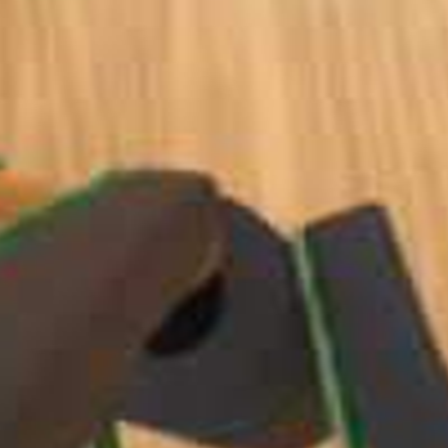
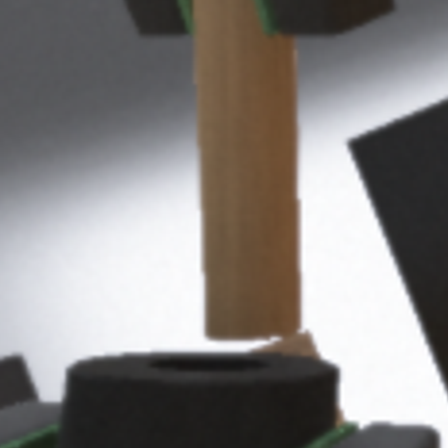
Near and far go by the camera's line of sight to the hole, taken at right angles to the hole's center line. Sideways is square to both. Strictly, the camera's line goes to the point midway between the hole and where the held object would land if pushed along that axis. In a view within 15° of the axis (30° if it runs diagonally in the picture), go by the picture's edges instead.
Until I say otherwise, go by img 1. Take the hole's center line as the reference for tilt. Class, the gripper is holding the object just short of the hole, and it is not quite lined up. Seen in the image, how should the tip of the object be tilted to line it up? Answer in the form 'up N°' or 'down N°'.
down 9°

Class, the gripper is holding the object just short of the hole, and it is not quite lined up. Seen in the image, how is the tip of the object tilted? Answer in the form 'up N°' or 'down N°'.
up 9°

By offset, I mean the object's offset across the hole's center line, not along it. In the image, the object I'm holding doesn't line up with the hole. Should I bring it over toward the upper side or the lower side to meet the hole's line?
lower

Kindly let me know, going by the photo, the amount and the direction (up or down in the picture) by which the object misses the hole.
Up, 5 mm
